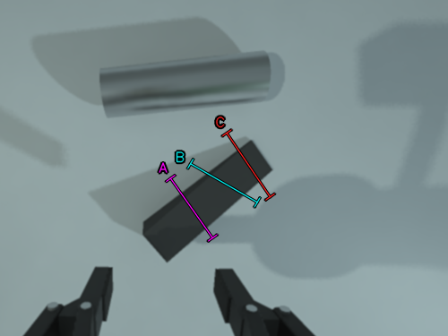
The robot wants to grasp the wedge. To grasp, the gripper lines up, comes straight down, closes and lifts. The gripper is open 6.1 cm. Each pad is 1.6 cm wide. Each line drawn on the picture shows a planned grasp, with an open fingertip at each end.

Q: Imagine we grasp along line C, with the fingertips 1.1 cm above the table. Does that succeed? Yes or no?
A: No
